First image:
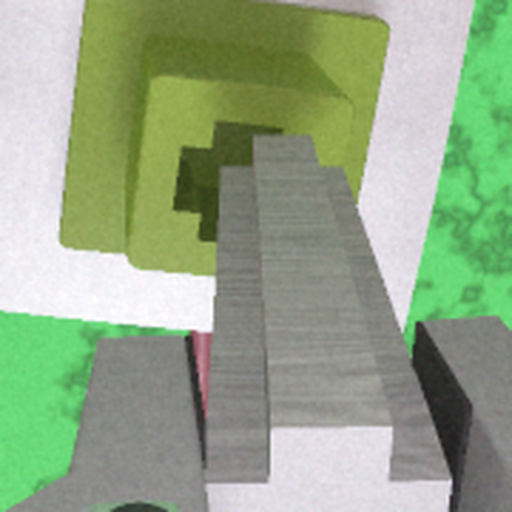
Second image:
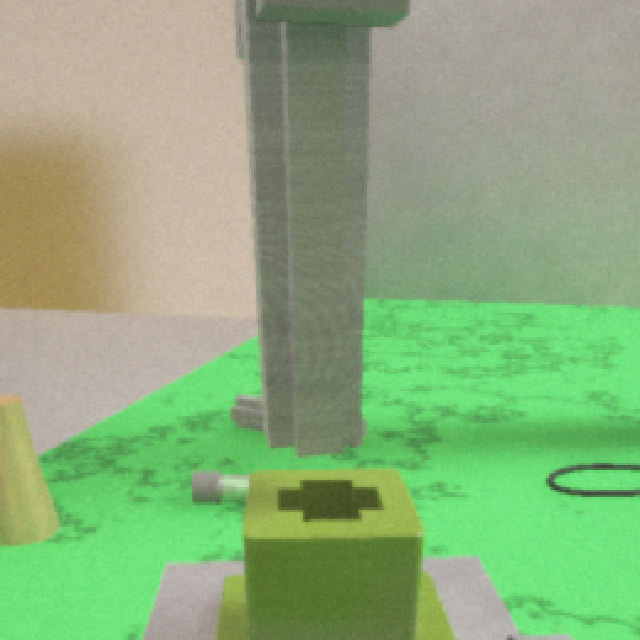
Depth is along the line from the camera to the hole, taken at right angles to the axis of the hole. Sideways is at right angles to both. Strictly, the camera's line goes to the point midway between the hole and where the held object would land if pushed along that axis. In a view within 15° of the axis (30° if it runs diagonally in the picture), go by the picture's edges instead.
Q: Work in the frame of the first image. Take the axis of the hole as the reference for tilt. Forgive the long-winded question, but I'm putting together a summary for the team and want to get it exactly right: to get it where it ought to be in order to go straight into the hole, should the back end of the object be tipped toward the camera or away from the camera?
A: Away
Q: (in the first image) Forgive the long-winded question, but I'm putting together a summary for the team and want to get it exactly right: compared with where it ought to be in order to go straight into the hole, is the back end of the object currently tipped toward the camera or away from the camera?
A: Toward
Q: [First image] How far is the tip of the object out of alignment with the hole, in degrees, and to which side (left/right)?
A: 5 degrees, right
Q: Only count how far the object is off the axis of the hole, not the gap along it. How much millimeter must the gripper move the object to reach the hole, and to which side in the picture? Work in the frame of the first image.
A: 5.9 mm to the left
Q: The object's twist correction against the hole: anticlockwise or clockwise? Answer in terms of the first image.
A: The twist correction is clockwise.
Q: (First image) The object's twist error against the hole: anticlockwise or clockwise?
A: The twist error is anticlockwise.
